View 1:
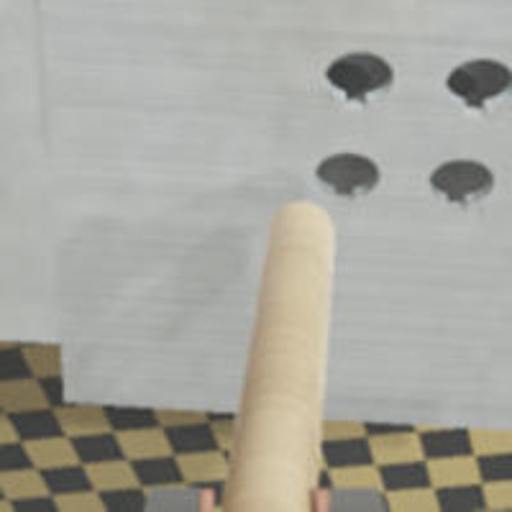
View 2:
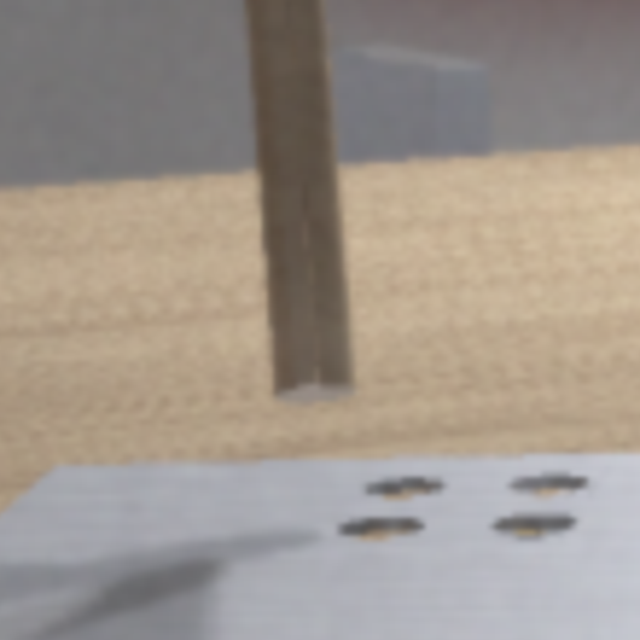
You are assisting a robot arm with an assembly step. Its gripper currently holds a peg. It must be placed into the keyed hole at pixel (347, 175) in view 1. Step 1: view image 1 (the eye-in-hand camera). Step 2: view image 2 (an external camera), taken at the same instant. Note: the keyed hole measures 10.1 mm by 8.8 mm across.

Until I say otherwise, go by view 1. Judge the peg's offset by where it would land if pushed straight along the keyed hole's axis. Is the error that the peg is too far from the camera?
No

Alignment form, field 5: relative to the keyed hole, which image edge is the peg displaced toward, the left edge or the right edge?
Left edge

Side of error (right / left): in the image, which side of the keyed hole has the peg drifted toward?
Left

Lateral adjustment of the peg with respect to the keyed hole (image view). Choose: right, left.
Right

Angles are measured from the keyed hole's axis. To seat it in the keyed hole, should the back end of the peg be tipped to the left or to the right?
right

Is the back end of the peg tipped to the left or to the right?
left

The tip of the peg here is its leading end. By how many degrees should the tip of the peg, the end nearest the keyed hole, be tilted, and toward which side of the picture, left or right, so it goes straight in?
3° to the left

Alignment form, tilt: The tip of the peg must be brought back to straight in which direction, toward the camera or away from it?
The tip must be brought back 22° toward the camera.
